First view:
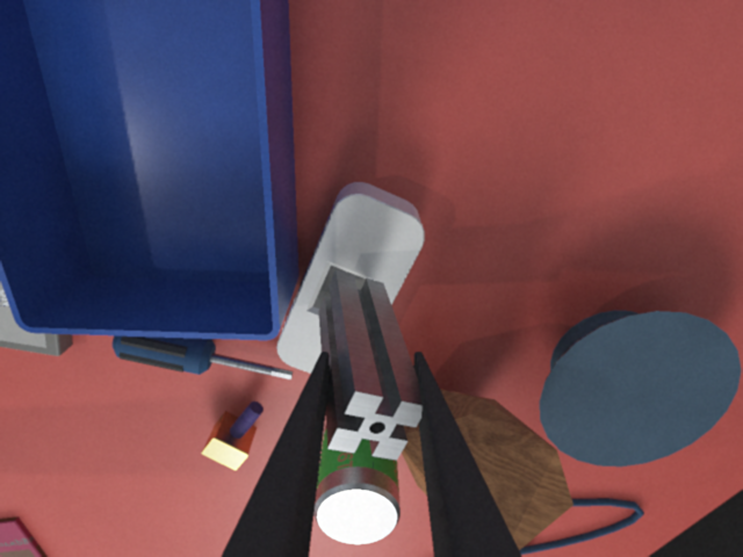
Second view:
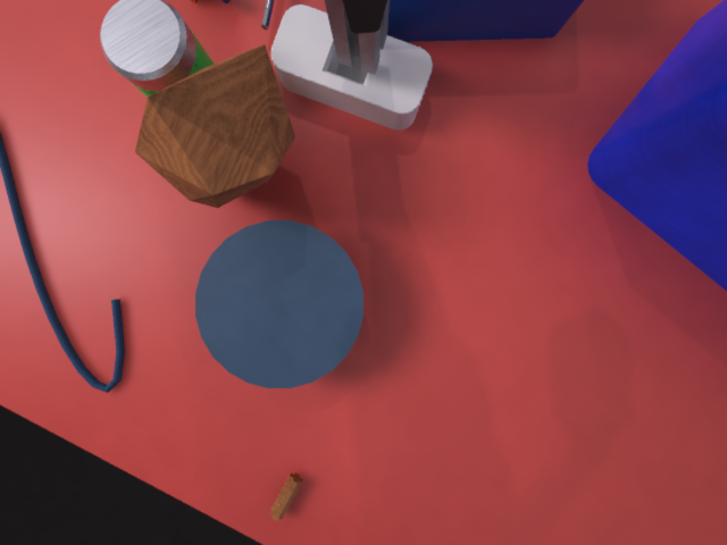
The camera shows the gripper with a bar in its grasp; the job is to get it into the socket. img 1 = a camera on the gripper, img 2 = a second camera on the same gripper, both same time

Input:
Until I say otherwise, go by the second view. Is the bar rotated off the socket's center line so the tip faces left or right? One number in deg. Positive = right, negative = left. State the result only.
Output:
3
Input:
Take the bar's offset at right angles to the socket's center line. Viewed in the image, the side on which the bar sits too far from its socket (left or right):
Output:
Right
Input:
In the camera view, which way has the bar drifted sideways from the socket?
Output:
To the right
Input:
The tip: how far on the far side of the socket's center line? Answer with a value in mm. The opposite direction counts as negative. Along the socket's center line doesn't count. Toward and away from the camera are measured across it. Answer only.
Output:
-3
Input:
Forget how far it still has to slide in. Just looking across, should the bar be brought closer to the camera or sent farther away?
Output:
farther away
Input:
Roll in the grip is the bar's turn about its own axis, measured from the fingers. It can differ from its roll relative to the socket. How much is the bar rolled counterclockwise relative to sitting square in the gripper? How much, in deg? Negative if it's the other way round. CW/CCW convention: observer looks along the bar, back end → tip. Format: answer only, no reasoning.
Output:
-22
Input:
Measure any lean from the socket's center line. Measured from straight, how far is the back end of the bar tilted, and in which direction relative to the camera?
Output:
8°, toward the camera
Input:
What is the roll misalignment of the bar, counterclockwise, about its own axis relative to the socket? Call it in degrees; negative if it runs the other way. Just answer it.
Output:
2
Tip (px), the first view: (350, 297)
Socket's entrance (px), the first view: (344, 297)
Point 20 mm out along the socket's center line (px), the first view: (341, 321)
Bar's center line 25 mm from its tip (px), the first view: (358, 333)
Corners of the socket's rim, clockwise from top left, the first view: (330, 266), (378, 285), (357, 326), (312, 308)
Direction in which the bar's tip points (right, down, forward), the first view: [-0.14, -0.46, 0.87]
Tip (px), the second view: (362, 48)
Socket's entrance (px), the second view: (351, 57)
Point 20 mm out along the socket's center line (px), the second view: (350, 30)
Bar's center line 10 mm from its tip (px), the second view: (361, 38)
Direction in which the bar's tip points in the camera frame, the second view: [0.03, -0.14, 0.99]
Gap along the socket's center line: 11 mm
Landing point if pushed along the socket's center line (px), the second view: (362, 62)
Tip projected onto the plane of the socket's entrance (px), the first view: (352, 285)
